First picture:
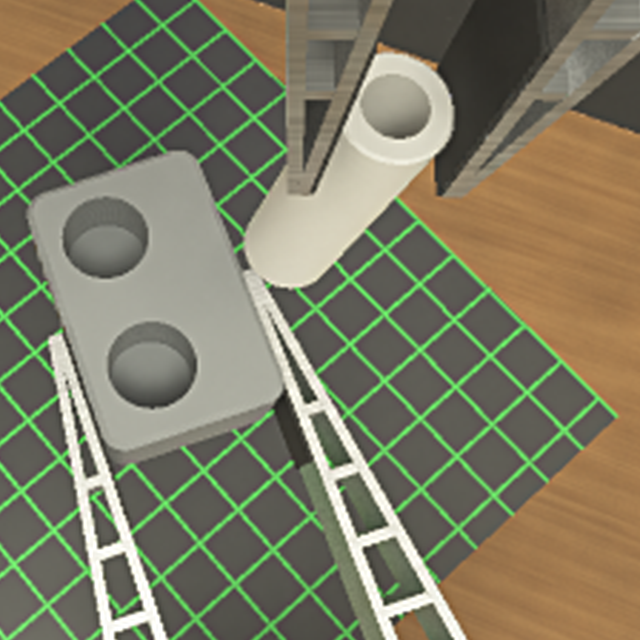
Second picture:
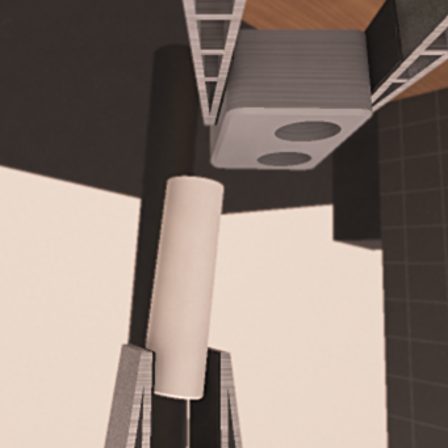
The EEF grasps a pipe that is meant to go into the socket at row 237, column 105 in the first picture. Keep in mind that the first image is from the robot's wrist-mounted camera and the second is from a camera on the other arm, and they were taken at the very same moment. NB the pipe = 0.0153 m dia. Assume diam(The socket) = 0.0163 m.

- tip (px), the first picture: [288, 245]
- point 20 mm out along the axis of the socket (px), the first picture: [102, 197]
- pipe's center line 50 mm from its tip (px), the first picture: [387, 117]
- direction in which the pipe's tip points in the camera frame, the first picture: [-0.05, 0.26, 0.96]
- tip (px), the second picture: [195, 184]
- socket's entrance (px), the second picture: [283, 159]
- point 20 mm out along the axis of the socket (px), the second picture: [286, 223]
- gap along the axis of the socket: 12 mm
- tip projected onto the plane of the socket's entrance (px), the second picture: [195, 141]
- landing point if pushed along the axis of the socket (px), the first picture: [278, 267]

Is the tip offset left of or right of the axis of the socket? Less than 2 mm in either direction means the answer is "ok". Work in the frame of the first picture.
right

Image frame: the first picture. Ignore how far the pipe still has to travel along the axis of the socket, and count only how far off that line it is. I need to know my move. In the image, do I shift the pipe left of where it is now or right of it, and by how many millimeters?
Left of it, 32 mm

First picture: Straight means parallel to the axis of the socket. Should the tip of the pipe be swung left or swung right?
It should be swung right.

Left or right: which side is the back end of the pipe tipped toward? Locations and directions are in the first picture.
Right

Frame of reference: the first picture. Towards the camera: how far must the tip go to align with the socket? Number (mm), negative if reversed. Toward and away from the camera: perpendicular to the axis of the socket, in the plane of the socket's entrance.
-1
